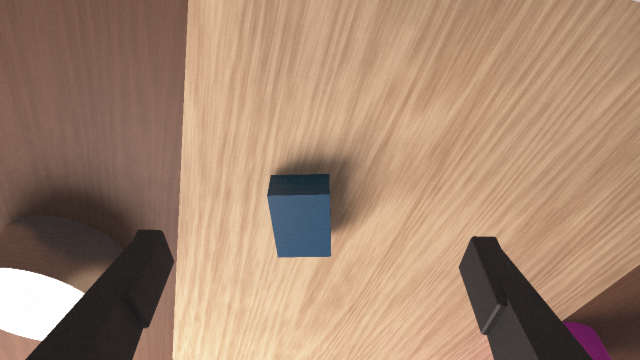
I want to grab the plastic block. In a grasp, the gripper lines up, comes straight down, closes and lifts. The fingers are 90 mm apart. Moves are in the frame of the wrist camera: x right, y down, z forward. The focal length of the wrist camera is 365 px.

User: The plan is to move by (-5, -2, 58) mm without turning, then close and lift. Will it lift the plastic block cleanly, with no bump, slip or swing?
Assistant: Yes.

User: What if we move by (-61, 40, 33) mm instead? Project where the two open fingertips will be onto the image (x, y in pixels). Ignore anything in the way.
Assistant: (49, 331) and (277, 336)
